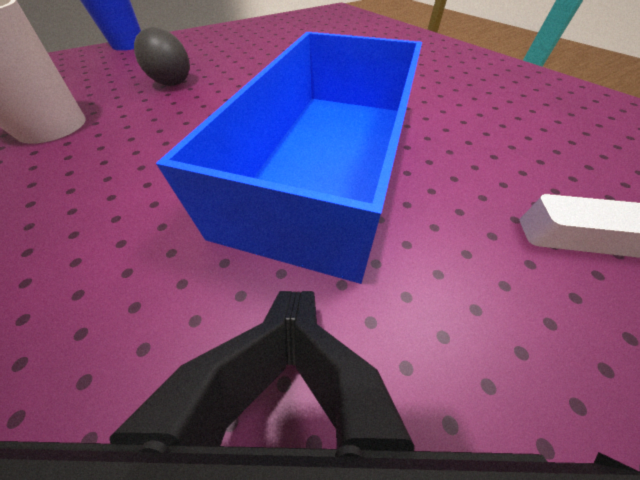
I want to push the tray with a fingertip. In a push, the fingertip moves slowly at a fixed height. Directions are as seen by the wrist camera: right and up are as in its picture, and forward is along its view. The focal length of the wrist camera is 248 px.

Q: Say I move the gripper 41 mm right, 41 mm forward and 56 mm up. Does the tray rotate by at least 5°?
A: Yes.
